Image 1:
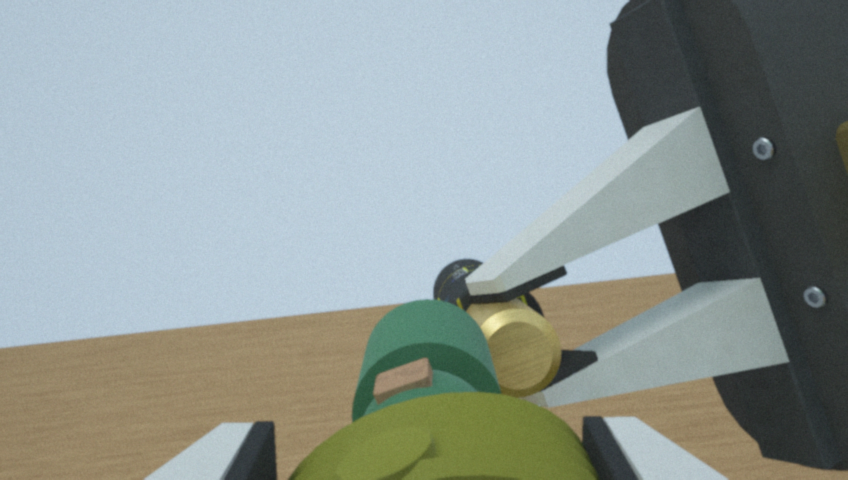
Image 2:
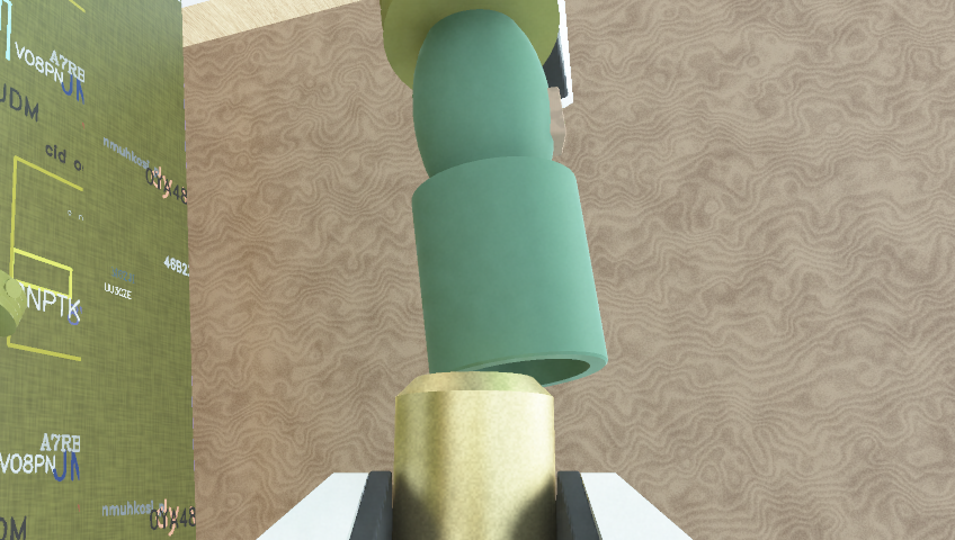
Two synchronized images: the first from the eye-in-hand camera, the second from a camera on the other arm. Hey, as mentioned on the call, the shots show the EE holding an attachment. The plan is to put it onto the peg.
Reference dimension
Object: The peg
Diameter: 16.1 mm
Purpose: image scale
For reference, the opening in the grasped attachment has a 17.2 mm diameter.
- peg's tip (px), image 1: [518, 355]
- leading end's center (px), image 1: [427, 359]
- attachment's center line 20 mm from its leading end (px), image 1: [428, 404]
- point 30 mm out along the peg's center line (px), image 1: [552, 397]
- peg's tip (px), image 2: [474, 379]
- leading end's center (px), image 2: [519, 376]
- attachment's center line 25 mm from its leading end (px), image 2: [493, 188]
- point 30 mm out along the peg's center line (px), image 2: [474, 110]
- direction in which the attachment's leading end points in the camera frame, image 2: [0.12, 0.94, -0.32]
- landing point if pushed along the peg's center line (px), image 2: [519, 394]
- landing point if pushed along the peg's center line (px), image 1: [426, 356]

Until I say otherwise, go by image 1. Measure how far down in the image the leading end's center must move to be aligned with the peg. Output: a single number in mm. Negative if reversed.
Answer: -0.1

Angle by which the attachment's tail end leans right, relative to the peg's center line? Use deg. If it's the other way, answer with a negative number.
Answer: -2

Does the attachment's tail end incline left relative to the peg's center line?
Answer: yes

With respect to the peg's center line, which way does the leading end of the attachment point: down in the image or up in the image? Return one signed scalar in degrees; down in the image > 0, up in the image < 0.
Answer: -8
